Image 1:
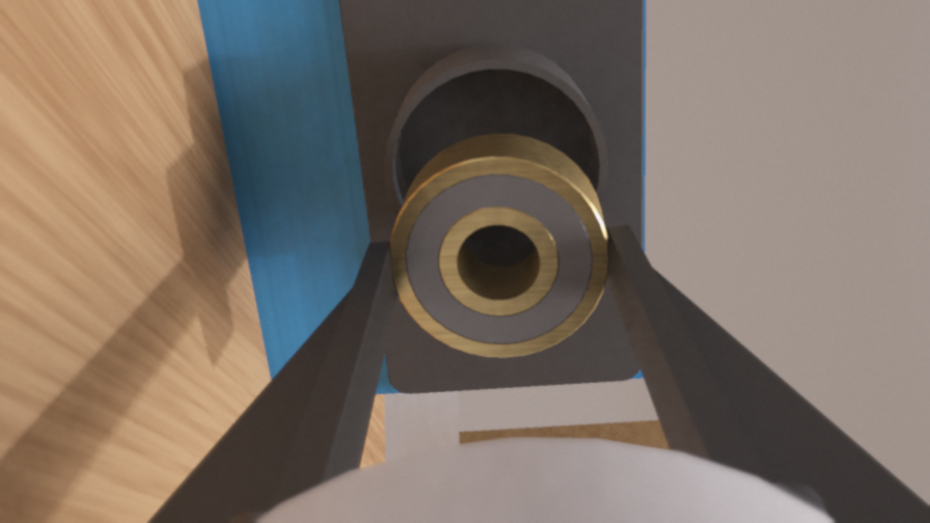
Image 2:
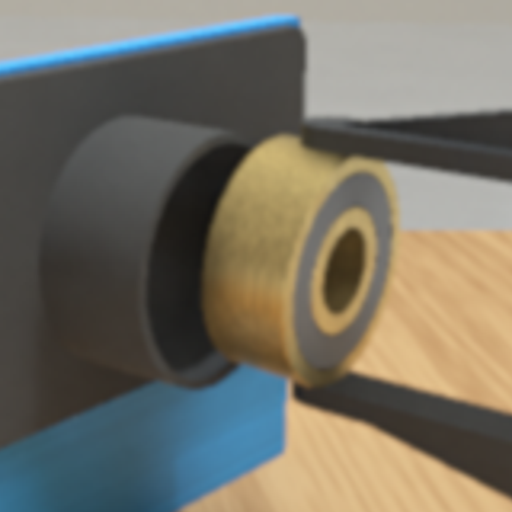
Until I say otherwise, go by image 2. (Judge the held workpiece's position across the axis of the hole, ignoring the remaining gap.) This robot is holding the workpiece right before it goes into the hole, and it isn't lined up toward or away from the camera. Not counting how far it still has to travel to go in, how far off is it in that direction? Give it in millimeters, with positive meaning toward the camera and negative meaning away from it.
-10.6 mm
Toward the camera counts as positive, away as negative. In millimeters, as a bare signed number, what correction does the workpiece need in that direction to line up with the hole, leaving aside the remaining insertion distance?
10.6
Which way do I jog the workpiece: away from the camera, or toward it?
toward
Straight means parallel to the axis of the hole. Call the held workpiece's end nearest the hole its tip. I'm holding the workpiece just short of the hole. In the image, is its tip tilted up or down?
Up
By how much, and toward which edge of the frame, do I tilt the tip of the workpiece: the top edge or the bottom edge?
3° toward the bottom edge
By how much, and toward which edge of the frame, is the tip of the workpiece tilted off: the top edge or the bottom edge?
3° toward the top edge
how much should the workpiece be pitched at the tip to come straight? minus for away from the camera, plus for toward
-3°
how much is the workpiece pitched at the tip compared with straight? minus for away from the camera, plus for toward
+3°
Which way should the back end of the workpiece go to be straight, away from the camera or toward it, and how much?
Toward the camera, 3 degrees.
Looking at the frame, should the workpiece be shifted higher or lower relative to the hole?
Lower
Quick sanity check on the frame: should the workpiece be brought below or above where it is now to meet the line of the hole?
Below
